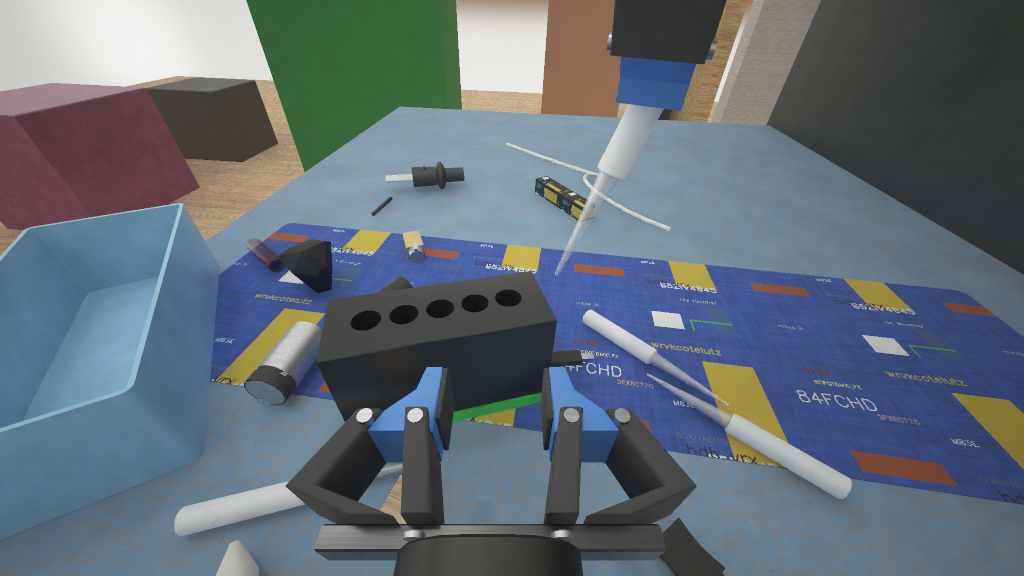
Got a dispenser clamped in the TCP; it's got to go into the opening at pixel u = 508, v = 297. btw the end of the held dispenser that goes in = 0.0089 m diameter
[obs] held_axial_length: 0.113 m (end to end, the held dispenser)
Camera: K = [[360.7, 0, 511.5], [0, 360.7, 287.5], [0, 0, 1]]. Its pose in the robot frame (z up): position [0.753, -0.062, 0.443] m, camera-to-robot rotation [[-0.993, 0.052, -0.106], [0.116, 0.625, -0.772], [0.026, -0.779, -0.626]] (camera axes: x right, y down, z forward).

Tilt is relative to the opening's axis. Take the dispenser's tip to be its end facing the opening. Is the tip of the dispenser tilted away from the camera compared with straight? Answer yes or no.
no
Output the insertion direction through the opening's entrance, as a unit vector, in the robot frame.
[0.00, 0.00, -1.00]
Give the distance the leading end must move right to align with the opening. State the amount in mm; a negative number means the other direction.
-24.4
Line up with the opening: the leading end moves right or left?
left
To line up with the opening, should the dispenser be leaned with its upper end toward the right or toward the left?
Its upper end should be leaned toward the left.
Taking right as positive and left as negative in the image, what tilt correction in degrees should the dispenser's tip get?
19.3°
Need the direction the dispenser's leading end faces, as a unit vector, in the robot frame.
[0.35, 0.05, -0.94]
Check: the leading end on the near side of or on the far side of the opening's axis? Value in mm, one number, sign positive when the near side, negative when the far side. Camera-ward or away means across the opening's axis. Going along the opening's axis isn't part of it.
+9.5
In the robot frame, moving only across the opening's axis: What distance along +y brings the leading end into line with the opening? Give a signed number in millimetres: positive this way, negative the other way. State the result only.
-14.2
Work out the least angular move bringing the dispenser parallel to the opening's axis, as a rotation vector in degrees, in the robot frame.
[-3, 20, 0]
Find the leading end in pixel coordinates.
[556, 274]
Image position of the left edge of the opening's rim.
[495, 296]
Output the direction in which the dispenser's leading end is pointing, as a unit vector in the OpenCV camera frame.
[-0.36, 0.78, 0.52]
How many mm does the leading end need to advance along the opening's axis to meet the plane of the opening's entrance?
25.6 mm
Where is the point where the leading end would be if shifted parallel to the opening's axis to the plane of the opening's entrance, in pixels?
[551, 312]
